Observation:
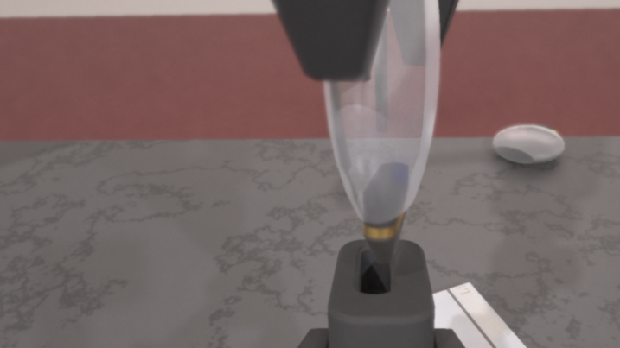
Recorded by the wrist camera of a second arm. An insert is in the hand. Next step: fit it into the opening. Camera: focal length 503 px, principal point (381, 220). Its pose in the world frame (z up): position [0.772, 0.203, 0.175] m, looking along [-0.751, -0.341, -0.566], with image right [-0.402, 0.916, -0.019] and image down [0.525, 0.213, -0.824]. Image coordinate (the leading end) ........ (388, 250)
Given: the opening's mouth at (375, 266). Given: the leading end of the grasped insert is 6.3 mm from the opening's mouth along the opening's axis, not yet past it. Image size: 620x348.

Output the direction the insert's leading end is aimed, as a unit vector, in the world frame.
[0.21, 0.08, -0.97]
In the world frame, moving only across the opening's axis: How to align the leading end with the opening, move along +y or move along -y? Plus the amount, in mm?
-y, 5.0 mm
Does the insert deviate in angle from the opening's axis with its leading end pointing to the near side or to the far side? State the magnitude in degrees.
far side, 2 degrees
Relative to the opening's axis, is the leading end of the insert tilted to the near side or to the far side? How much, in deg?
far side, 2 degrees
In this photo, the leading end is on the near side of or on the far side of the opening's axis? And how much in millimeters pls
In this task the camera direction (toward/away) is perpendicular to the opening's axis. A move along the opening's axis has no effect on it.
near side, 6.7 mm
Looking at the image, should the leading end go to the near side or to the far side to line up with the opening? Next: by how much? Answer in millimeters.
far side, 6.7 mm
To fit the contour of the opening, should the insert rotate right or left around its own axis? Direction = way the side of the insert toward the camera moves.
right
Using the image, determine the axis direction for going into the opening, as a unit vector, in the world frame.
[0.25, 0.09, -0.96]
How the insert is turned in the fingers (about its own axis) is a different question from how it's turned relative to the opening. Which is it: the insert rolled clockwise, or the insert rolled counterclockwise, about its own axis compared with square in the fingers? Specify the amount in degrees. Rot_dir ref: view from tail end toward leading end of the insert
counterclockwise, 5 degrees
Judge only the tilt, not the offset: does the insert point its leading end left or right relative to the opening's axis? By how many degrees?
0 degrees
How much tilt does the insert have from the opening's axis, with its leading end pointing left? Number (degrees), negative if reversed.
0
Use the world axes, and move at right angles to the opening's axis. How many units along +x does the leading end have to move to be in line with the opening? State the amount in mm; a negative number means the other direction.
-4.9
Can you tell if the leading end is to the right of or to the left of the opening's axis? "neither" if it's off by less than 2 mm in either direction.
right
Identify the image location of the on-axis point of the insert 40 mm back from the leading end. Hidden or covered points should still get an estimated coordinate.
(387, 31)
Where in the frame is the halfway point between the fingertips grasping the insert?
(391, 70)
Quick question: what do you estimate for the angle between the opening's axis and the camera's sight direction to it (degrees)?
66 degrees
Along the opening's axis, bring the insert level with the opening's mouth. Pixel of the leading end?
(387, 280)
